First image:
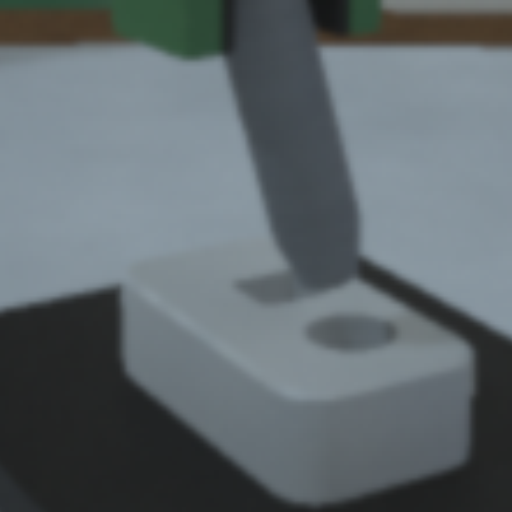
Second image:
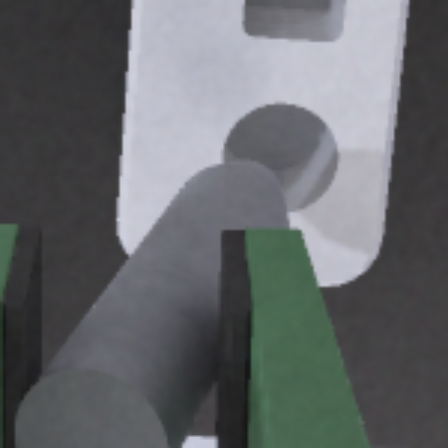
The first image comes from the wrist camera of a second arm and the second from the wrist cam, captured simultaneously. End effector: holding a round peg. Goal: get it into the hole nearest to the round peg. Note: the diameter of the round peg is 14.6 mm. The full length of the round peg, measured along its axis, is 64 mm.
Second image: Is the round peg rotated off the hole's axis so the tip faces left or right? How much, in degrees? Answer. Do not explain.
right, 15°
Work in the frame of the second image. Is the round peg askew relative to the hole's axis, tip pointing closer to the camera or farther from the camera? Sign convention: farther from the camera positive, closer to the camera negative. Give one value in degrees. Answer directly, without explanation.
4
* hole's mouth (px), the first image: (351, 332)
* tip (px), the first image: (329, 275)
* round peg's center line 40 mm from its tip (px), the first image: (271, 52)
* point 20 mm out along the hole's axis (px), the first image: (352, 219)
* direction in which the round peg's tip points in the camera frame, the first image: [0.22, 0.85, 0.47]
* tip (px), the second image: (246, 196)
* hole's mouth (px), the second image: (280, 158)
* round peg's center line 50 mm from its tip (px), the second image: (135, 373)
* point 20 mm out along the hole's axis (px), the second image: (291, 217)
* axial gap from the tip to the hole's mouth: 12 mm
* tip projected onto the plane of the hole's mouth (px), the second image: (242, 163)
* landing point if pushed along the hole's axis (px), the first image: (329, 340)
